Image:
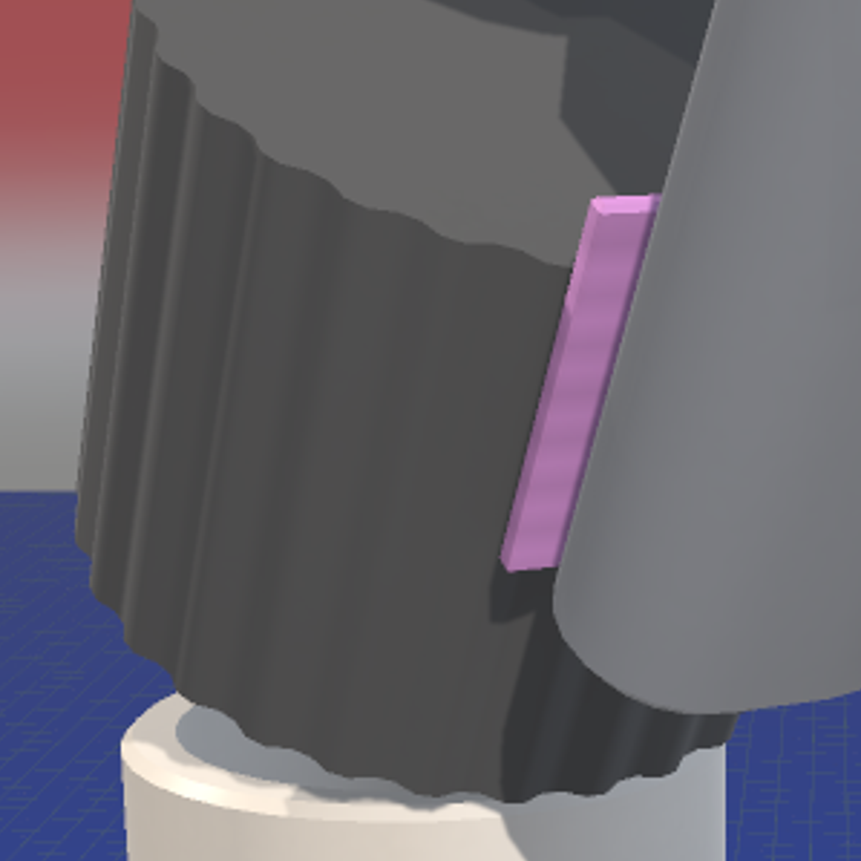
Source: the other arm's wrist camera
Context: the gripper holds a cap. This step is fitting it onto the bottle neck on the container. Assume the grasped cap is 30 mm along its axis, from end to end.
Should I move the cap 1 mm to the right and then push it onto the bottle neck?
No. That move goes the wrong way. Swing the cap's rear end 12 deg to the left and 27 deg further from the camera, pivoting on its leading end. Shift the cap 1 mm to the left. Then slide it straight on.
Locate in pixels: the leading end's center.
(439, 546)
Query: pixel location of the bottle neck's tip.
(423, 718)
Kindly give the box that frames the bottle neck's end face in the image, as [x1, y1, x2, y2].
[134, 649, 710, 804]
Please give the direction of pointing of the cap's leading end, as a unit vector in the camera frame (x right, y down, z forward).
[-0.20, 0.73, 0.65]
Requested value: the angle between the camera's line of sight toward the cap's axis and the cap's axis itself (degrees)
52
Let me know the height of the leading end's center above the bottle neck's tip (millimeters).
10
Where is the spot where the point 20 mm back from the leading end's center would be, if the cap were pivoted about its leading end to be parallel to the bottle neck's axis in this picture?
(429, 163)
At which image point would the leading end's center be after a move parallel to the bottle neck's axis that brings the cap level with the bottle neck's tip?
(444, 719)
